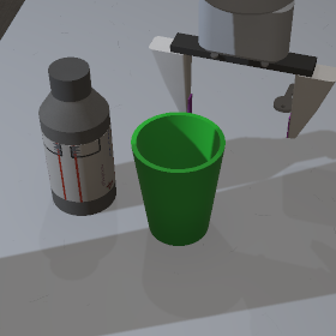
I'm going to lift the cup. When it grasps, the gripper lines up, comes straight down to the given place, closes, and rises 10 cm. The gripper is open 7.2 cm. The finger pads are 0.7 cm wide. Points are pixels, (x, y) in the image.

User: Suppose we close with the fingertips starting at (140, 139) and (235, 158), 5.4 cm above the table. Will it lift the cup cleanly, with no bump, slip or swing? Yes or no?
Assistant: No
